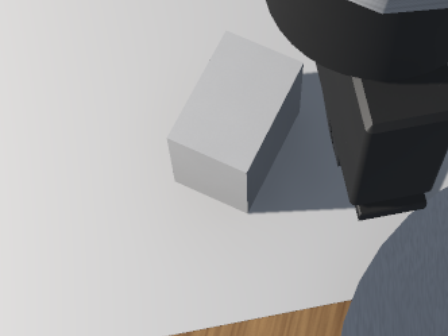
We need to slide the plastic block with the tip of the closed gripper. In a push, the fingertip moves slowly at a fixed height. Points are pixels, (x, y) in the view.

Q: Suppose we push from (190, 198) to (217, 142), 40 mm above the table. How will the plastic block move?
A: It slides along with almost no turn.
